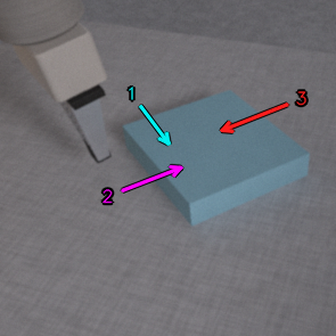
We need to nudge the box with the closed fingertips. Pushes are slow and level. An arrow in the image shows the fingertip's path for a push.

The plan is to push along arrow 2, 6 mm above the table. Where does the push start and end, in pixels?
From (122, 190) to (180, 167)

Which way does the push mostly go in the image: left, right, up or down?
right

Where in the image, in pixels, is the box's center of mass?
(213, 150)

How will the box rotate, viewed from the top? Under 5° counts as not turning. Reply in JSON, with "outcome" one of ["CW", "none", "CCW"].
{"outcome": "none"}
